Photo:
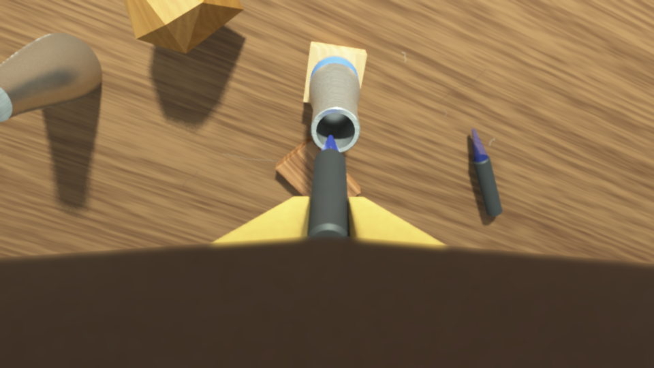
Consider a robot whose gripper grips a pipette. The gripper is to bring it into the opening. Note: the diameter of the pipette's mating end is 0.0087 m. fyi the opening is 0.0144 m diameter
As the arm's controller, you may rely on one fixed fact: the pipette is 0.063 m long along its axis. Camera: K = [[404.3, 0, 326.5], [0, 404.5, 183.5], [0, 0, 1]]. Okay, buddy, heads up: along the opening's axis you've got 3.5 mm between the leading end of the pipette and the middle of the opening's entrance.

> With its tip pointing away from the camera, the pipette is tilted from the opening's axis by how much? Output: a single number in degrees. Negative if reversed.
0.0
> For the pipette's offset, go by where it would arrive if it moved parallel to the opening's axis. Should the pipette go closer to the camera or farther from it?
Closer
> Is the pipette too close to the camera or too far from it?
Too far
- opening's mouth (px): [335, 131]
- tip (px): [330, 137]
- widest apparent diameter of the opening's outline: 39 px
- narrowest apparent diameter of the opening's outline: 36 px
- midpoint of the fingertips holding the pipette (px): [328, 207]
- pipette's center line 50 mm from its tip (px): [328, 213]
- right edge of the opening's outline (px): [354, 131]
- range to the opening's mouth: 15.1 cm
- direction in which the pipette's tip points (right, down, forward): [0.02, -0.49, 0.87]
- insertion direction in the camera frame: [0.01, -0.49, 0.87]
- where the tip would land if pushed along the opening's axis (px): [330, 133]
